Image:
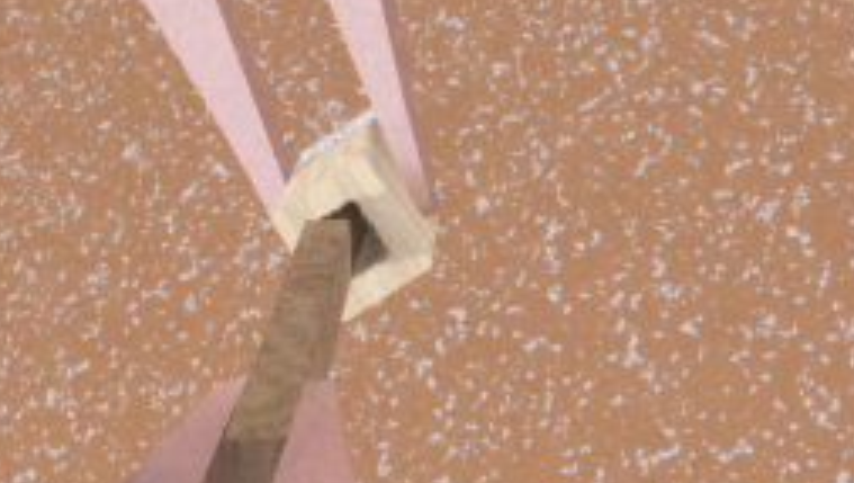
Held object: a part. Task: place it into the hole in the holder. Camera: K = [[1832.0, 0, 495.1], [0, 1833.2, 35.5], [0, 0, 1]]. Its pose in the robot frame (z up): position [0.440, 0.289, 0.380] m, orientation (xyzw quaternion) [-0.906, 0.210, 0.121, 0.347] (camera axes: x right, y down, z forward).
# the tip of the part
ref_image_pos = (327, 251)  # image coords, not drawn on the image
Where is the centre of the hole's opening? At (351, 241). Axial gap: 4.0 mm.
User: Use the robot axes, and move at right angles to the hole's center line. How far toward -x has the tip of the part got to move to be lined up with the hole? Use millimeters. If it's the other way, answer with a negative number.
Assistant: -2.8
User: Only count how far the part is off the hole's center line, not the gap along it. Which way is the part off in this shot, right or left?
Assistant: It's off to the left.
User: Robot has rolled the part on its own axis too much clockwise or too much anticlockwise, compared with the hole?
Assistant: clockwise
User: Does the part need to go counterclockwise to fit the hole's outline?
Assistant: Yes
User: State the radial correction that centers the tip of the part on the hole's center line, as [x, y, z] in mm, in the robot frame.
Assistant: [2.8, -0.7, -0.8]
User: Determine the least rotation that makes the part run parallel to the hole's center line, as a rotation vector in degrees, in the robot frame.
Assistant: [-1, 0, 0]
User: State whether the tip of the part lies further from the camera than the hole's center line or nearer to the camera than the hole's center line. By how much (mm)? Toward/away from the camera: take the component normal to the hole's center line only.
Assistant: Further, 1.3 mm
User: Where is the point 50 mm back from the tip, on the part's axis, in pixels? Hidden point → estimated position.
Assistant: (288, 380)
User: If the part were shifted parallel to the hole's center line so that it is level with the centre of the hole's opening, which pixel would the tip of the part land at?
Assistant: (330, 243)
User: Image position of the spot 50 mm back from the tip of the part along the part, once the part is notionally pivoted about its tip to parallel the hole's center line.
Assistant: (285, 376)
